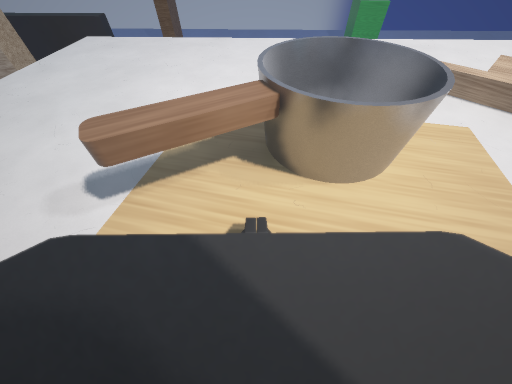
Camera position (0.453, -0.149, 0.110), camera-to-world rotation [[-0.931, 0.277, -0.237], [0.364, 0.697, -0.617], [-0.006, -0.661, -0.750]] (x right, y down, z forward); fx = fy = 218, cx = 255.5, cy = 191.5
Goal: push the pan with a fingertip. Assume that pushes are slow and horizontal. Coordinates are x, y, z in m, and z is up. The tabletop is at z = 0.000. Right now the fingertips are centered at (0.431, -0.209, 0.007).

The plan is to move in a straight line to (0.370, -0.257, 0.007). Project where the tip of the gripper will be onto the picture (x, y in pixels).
(308, 151)

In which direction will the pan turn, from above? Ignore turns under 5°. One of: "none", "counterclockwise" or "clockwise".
none
